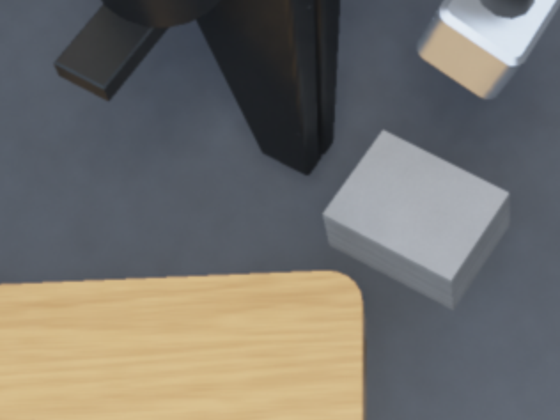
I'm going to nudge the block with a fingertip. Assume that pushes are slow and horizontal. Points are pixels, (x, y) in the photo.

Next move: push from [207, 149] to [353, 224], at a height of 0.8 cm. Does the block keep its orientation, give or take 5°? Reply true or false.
false
